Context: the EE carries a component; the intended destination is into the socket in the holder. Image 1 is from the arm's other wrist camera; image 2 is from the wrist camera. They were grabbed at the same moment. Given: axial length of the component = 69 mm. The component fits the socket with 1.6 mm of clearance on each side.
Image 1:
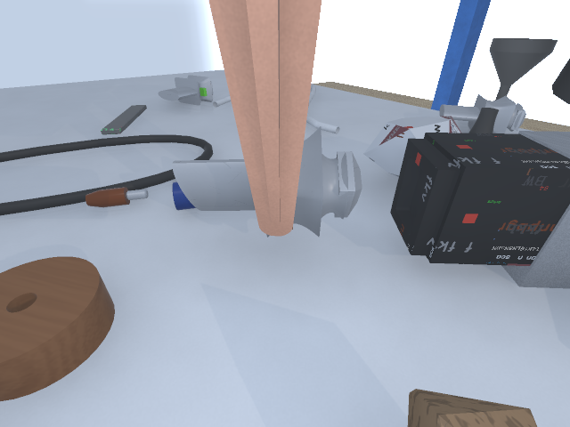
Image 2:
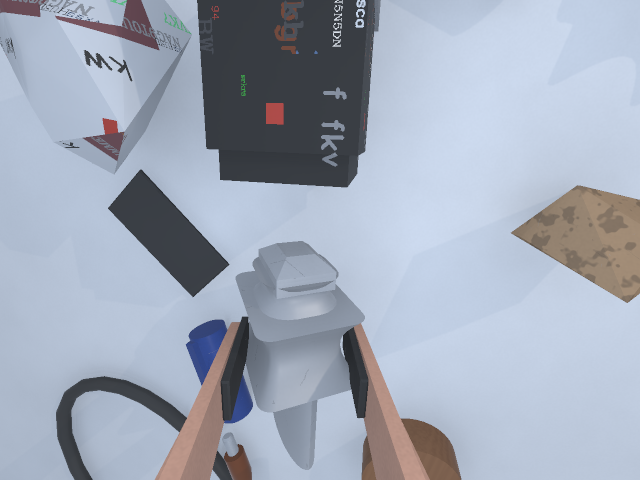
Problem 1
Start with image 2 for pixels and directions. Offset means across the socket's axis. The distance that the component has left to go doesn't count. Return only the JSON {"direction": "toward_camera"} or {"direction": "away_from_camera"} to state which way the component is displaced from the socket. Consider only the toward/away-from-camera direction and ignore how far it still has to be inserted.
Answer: {"direction": "toward_camera"}
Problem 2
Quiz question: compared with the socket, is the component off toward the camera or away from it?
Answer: Toward it
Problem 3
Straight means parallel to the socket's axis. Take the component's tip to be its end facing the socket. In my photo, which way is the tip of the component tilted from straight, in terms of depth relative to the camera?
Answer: Toward the camera
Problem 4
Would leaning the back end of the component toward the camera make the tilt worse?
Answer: No
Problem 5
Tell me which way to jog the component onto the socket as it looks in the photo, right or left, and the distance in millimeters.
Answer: Right, 1 millimeter
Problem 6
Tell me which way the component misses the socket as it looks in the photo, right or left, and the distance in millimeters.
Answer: Left, 1 millimeter
